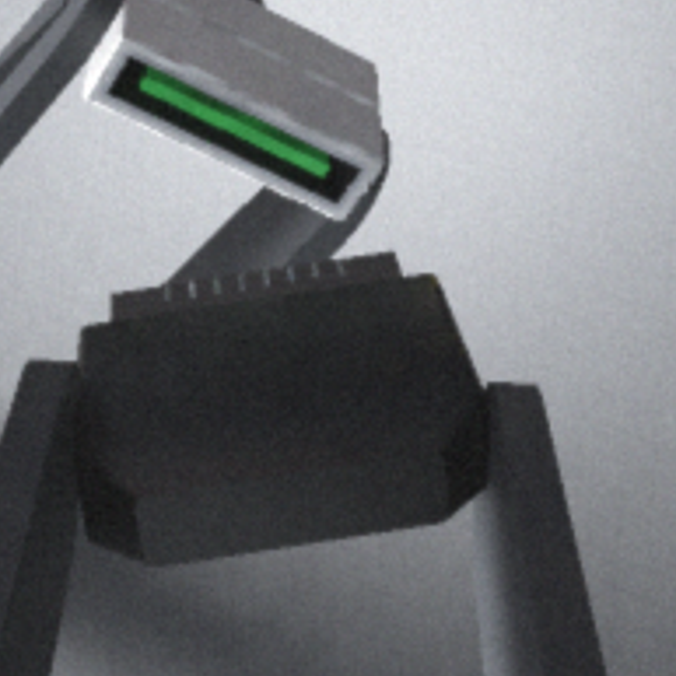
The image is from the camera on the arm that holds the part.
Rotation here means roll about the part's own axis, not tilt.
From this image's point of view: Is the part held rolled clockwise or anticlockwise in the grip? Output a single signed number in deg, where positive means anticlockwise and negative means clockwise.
9

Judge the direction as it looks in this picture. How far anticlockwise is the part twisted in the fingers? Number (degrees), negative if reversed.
9

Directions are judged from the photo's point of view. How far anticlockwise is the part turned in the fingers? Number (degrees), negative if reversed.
9

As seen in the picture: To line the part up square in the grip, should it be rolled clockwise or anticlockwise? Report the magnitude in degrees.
Clockwise, 9 degrees
